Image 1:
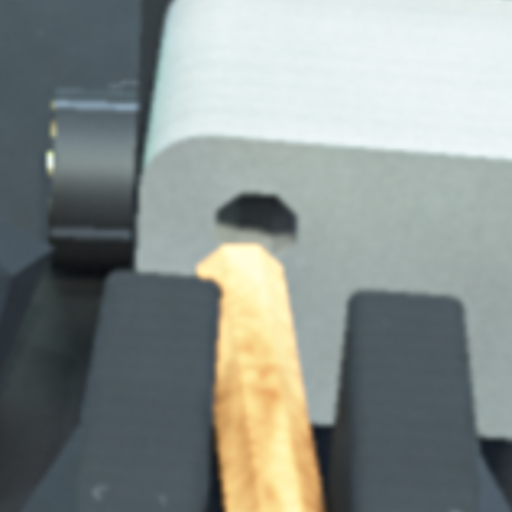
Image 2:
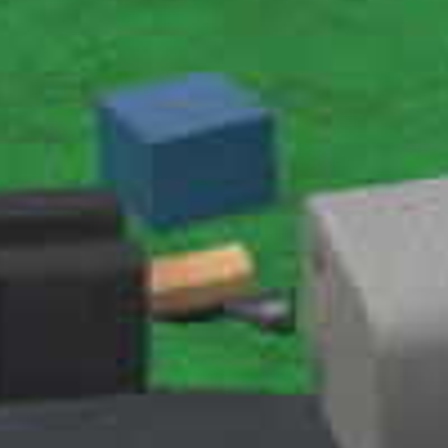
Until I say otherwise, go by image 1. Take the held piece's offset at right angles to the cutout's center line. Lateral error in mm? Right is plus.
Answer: -1.4 mm
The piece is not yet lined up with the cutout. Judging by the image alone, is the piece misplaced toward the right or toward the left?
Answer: Toward the left
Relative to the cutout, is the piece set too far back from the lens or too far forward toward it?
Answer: Too far forward toward the lens, 1.6 mm.
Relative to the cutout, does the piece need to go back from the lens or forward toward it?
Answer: Back from the lens, 1.6 mm.
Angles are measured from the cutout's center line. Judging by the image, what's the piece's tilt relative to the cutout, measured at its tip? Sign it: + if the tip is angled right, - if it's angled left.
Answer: -8°
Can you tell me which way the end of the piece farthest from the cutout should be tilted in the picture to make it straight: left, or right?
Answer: Left
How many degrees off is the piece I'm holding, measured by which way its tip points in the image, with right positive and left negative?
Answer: -8°
